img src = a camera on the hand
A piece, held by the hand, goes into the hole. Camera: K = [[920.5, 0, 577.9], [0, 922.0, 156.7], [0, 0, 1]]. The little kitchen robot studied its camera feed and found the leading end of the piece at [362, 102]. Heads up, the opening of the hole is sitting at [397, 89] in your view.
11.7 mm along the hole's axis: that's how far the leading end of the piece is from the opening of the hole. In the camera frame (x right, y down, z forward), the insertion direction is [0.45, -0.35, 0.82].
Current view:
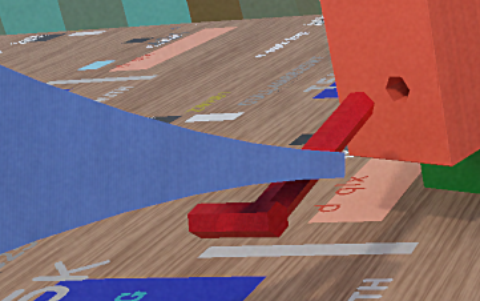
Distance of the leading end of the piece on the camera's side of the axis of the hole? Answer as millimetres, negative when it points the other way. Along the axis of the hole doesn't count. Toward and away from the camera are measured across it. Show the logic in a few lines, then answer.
Tip at [362, 102], hole at [397, 89]
Gap along the axis ≈ 11.7 mm
Pushed straight in, it lands at [395, 87]
Its miss has a component of 0.6 px farther from the camera
Scale that way ≈ 3.3 px/mm
Offset = 0.6 / 3.3 = 0.2 mm
So: -0.2

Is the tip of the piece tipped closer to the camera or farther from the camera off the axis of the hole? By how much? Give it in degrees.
5 degrees farther

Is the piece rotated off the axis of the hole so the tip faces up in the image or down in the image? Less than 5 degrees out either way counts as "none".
Up
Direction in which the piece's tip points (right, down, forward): [0.25, -0.56, 0.79]
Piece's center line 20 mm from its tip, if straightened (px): [297, 132]
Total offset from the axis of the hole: 0.7 mm
